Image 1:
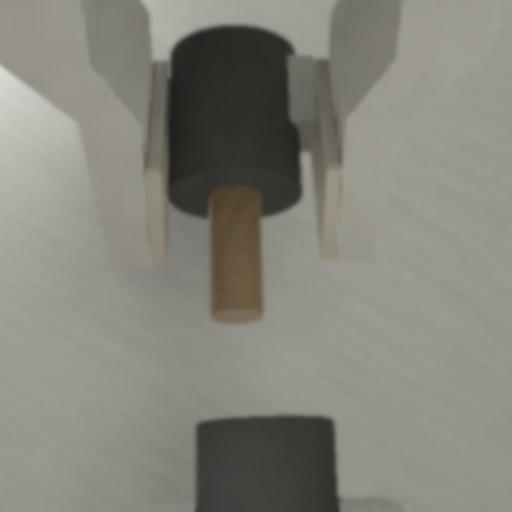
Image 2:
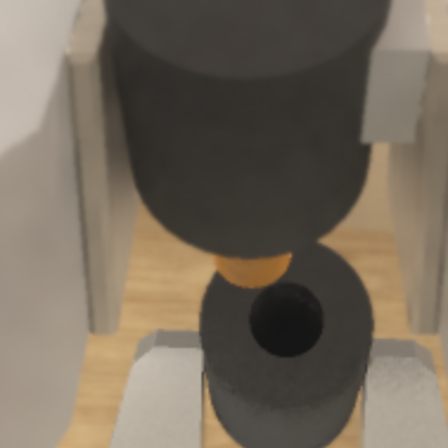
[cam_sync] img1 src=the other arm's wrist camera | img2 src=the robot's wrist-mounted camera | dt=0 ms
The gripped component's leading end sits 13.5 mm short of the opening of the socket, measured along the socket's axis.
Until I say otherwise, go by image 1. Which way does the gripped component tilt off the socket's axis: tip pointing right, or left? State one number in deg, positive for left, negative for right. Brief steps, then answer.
Tip at [237, 316]
30 mm back along its center line: [234, 115]
If it were straight, that would be at [233, 104]
The difference has a component of 0.3 px left
At about 6.92 px/mm, that's 0.3 / 6.92 = 0.0 mm
Its rear end leans asin(0.0 / 30) = 0° that way
Answer: 0
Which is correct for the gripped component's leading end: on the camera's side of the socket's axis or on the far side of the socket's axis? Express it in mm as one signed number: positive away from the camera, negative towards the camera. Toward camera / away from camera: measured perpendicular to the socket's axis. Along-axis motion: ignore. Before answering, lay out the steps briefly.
Image 1: tip at [237, 316], socket at [265, 421]
Image 2: tip at [251, 252], socket at [286, 319]
Let g be the gap along the axis, d the offset away from image 1's camera, and s the offset to the right in image 1
s ≈ -3.4 mm
In image 1 it looks 13.3 mm out along the axis: 1.0 g - 0.07 d = 13.3
In image 2 it looks 5.5 mm out along the axis: 0.29 g + 0.95 d + 0.05 s = 5.5
Solving: g = 13.4 mm, d = 1.9 mm
Answer: 1.9
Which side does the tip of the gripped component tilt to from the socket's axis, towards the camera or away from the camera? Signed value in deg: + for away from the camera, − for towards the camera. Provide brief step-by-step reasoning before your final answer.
Tip at [237, 316]
30 mm back along its center line: [234, 115]
If it were straight, that would be at [233, 104]
The difference has a component of 8.9 px away from the camera
At about 2.39 px/mm, that's 8.9 / 2.39 = 3.7 mm
Its rear end leans asin(3.7 / 30) = 7° that way, so its tip points towards the camera
Answer: -7
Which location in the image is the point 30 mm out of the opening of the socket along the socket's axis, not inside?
[259, 191]
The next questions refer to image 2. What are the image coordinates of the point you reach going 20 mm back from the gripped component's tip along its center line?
[250, 128]
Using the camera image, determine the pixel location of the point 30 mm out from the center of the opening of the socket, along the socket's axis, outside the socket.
[293, 199]
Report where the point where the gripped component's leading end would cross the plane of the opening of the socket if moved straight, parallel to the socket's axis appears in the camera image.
[253, 300]
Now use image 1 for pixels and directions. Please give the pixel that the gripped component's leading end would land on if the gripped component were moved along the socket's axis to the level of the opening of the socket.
[238, 423]
